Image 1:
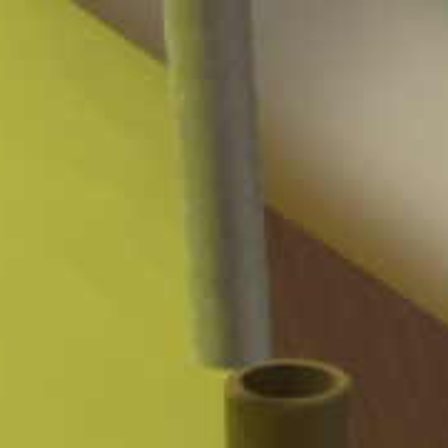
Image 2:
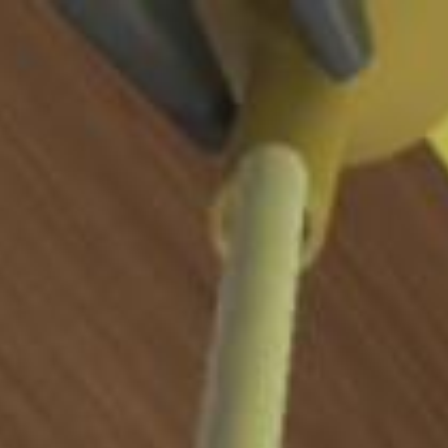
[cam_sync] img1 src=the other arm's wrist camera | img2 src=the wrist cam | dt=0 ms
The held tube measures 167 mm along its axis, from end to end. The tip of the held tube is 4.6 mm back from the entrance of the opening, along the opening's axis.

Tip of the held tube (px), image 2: (272, 178)
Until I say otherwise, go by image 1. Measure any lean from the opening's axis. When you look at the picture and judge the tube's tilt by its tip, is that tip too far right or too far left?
The tip is too far right.
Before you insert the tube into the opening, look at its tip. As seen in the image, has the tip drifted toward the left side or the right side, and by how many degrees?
The right side, 3 degrees
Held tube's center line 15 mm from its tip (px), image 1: (221, 197)
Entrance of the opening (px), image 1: (288, 380)
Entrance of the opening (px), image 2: (265, 226)
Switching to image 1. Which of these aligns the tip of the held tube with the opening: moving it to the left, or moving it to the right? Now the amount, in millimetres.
5.3 mm right
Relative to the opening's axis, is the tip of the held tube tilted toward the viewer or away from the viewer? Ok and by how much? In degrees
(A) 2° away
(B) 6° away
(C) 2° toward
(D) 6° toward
C
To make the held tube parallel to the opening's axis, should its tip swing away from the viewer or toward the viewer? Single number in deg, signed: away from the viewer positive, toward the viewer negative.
2
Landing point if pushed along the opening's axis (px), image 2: (277, 159)
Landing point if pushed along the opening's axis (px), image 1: (234, 402)
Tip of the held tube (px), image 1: (233, 357)
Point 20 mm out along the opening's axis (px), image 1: (287, 179)
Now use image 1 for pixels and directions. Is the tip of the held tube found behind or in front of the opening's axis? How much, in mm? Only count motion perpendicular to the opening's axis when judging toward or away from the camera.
5.7 mm in front
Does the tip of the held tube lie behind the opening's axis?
No
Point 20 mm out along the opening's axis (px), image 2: (242, 316)
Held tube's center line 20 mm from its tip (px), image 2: (260, 268)
